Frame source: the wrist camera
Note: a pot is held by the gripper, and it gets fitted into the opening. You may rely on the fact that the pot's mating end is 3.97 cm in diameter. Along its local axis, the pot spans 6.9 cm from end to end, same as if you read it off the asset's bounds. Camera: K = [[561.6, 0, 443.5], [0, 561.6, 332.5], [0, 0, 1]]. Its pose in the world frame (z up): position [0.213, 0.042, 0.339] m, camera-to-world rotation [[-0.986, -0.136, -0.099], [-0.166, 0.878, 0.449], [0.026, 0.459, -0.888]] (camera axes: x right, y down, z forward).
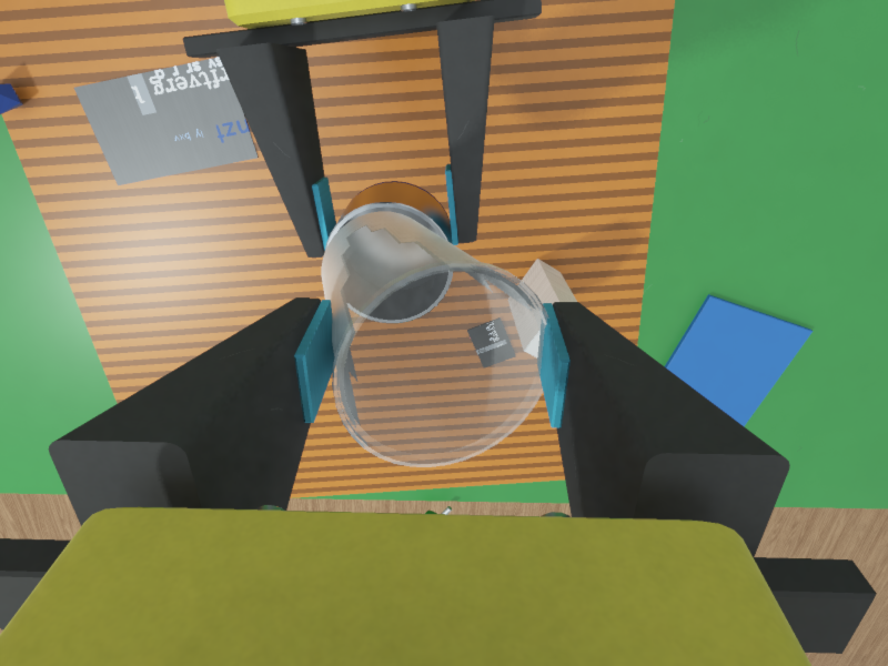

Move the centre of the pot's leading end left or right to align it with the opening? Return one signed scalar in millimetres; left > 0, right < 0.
-1.9
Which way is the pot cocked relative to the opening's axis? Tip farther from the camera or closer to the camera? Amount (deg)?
farther, 7 degrees
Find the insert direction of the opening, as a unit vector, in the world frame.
[-0.03, -0.02, -1.00]
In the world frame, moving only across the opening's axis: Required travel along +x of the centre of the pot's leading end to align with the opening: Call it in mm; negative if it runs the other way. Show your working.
Move right ≈ 1.9 mm, along [-0.99, 0.13, 0.03]
Move farther from the camera ≈ 2.4 mm, along [0.13, 0.99, -0.02]
x: 1.9 × -0.99 + 2.4 × 0.13 = -1.6 mm
=> -1.6
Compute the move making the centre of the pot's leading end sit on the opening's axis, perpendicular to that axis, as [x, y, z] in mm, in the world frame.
[-1.5, 2.6, 0.0]
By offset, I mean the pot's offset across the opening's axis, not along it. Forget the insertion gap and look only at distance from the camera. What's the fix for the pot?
Move it away from the camera.
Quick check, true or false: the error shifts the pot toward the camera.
True
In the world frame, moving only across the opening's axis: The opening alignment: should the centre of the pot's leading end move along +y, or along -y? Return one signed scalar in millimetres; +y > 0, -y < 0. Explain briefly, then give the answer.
Move right ≈ 1.9 mm, along [-0.99, 0.13, 0.03]
Move farther from the camera ≈ 2.4 mm, along [0.13, 0.99, -0.02]
y: 1.9 × 0.13 + 2.4 × 0.99 = 2.6 mm
=> 2.6
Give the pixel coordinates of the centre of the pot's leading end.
(381,270)
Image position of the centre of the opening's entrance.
(388,266)
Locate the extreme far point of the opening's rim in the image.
(374,317)
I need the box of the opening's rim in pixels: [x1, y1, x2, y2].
[329, 207, 448, 320]
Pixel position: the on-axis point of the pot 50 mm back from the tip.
(425,336)
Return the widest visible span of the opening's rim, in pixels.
121 px
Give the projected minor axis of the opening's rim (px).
111 px
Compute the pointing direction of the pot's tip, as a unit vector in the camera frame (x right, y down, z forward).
[-0.32, -0.43, 0.85]
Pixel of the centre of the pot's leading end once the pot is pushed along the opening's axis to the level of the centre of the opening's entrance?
(385,258)
